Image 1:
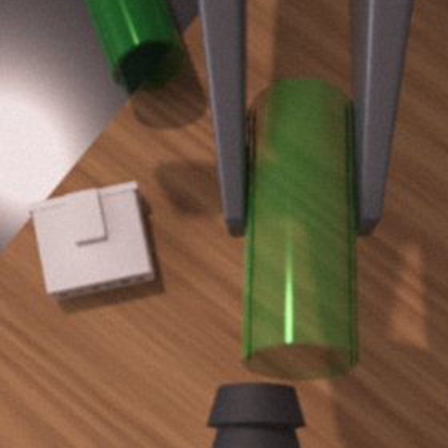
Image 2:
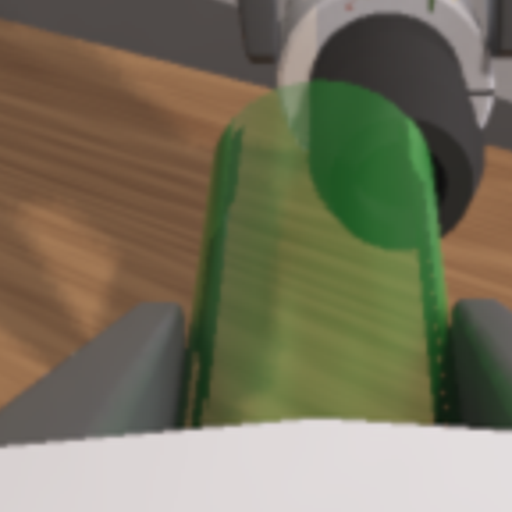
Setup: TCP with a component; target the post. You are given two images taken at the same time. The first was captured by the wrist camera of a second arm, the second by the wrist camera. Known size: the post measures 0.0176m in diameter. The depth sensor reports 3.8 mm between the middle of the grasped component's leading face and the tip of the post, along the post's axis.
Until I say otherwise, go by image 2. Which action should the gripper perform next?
Swing the component's rear end 9 deg nearer to the camera, pivoting on its leading end. Move the component 7 mm to the right and 3 mm further from the camera. Then push it straight on.
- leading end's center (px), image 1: (300, 364)
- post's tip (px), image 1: (256, 388)
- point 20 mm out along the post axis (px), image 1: (256, 276)
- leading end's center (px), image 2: (321, 176)
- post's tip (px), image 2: (401, 185)
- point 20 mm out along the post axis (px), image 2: (415, 282)
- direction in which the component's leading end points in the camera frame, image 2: [0.01, -0.46, 0.89]
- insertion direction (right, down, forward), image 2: [0.00, -0.32, 0.95]
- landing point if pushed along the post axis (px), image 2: (321, 160)
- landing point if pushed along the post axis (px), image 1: (300, 386)
